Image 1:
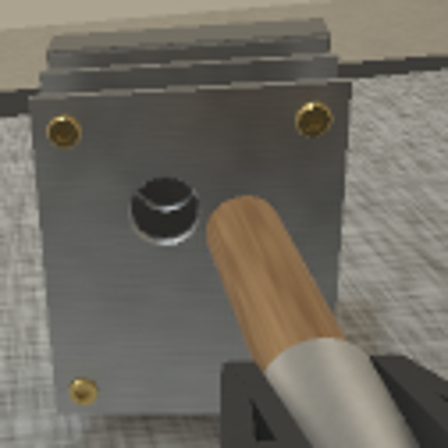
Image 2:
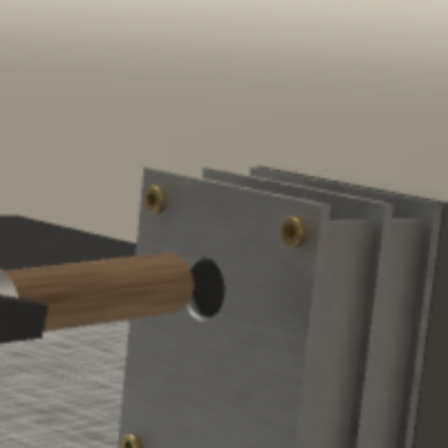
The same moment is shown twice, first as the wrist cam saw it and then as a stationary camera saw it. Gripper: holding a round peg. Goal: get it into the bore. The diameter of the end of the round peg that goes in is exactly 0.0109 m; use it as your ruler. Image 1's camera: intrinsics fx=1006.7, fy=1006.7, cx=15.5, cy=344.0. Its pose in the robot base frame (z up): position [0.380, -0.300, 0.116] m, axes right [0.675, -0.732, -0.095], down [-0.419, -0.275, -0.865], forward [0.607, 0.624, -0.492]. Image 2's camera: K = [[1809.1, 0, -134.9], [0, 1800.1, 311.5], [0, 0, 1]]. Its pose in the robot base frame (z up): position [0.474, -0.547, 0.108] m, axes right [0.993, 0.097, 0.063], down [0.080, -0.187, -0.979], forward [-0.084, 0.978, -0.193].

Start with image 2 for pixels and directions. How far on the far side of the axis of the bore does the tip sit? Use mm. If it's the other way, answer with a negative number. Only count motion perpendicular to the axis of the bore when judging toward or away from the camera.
-12
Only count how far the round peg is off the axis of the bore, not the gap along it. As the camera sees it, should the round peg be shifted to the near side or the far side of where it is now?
the far side
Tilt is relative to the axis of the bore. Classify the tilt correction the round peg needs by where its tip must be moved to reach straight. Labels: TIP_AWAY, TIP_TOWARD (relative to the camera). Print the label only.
TIP_TOWARD
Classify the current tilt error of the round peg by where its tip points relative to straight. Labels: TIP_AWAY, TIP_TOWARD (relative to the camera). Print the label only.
TIP_AWAY
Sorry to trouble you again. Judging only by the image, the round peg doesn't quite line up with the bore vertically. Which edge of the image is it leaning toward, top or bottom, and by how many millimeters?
Top, 1 mm
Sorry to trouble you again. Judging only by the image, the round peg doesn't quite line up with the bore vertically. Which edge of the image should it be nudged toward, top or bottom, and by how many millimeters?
Bottom, 1 mm
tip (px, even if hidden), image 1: x=241, y=227
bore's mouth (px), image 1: x=164, y=211
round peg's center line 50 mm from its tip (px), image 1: x=333, y=424
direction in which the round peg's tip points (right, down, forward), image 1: [-0.01, -0.52, 0.85]
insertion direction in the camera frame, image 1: [0.14, -0.50, 0.85]
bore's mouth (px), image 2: x=203, y=288
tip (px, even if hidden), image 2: x=174, y=282
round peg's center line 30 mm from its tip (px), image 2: x=50, y=298
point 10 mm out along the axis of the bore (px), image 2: x=161, y=290
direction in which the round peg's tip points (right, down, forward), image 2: [0.80, -0.10, 0.60]
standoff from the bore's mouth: 17 mm
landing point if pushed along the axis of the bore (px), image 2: x=246, y=279
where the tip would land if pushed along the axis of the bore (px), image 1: x=235, y=186
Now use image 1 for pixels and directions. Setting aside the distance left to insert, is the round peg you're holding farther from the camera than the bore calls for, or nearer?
Nearer
